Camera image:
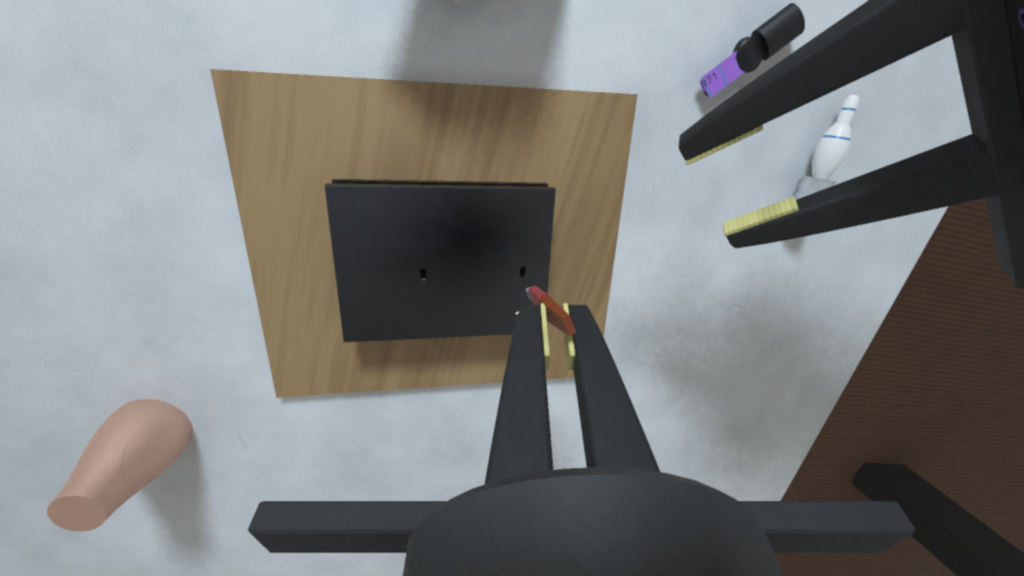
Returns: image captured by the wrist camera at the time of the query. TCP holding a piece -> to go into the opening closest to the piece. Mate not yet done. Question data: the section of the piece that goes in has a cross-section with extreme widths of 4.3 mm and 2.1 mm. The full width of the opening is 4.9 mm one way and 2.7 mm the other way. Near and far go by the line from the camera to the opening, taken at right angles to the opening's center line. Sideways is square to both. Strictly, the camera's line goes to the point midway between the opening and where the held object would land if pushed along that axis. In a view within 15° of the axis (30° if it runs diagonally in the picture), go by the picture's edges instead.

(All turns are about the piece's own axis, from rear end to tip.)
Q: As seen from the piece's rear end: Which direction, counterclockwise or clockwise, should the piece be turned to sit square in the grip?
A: clockwise
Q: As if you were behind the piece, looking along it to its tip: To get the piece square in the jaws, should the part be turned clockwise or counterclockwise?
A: clockwise
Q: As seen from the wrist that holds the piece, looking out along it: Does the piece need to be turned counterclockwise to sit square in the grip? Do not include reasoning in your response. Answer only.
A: no
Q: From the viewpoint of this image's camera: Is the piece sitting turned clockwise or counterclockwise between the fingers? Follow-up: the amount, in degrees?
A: 22° counterclockwise
